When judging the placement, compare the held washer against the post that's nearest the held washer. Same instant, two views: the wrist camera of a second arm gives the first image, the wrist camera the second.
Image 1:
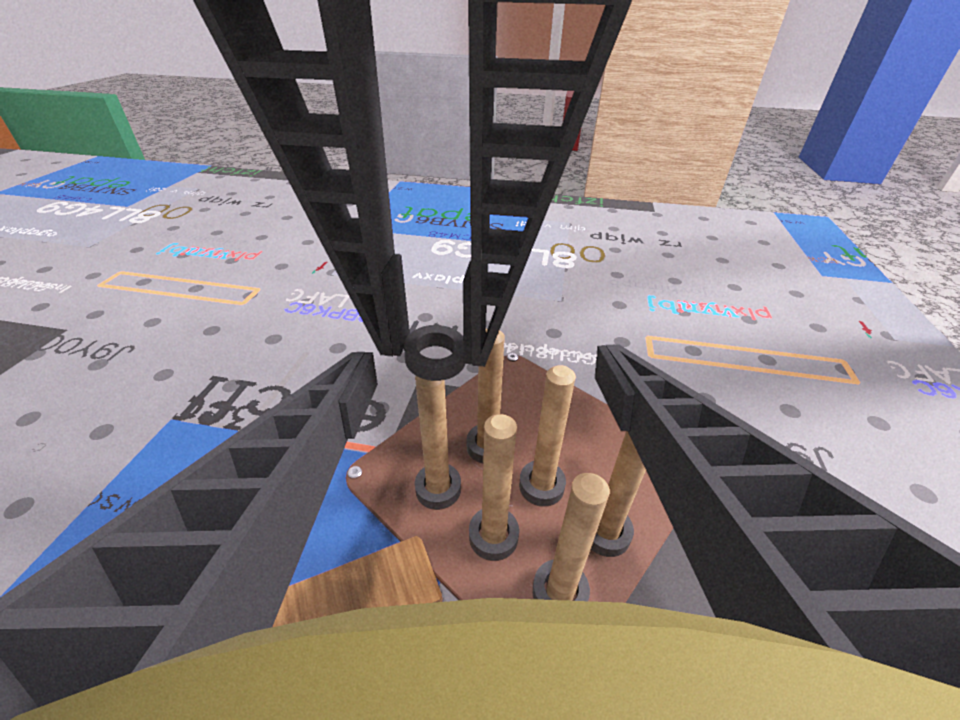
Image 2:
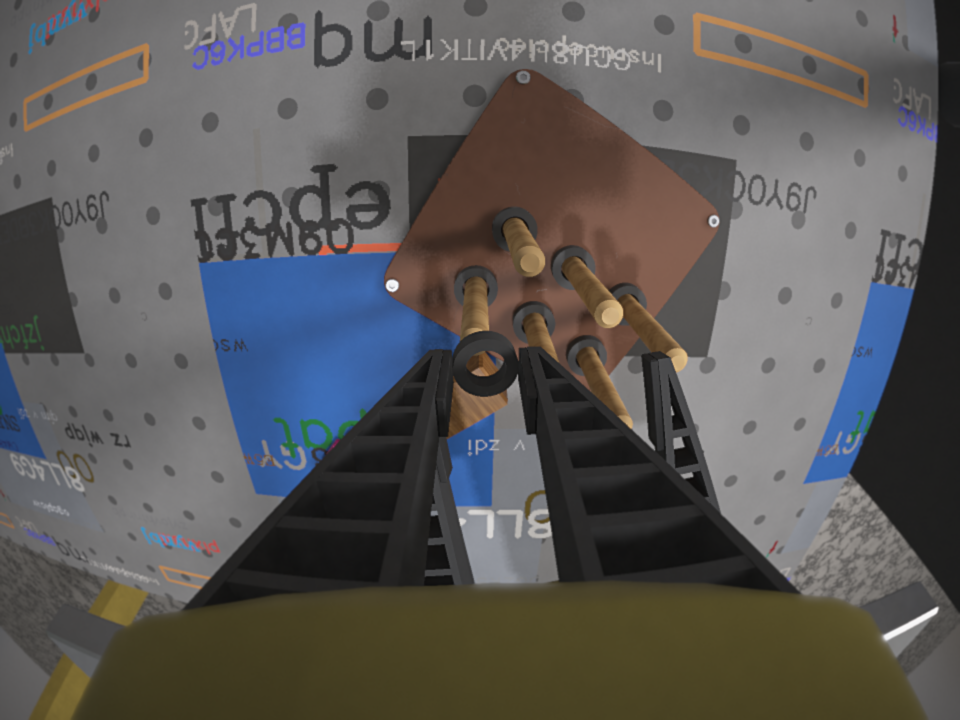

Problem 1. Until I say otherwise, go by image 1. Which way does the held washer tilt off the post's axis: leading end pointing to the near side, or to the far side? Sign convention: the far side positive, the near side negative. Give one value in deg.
4

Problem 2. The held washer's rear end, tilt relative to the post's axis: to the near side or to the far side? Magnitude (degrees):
Near side, 4°

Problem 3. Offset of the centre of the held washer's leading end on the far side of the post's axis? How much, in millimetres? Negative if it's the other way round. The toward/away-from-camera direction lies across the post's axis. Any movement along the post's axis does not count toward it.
-2.2

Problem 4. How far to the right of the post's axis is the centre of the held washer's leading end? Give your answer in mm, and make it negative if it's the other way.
2.2
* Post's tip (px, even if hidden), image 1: [429, 373]
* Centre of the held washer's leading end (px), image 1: [435, 359]
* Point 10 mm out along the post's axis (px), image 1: [427, 347]
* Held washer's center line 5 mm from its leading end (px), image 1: [435, 346]
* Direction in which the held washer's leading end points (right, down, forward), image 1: [-0.08, 0.71, 0.70]
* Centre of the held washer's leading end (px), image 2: [484, 359]
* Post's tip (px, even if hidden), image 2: [474, 344]
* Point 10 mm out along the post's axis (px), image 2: [474, 358]
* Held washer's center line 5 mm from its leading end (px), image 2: [485, 367]
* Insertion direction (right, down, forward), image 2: [0.00, -0.43, 0.90]
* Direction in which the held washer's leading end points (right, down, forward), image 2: [-0.08, -0.47, 0.88]
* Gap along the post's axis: 7.3 mm
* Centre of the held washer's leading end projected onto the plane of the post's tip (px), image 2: [484, 348]
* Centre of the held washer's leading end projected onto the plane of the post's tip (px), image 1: [436, 377]
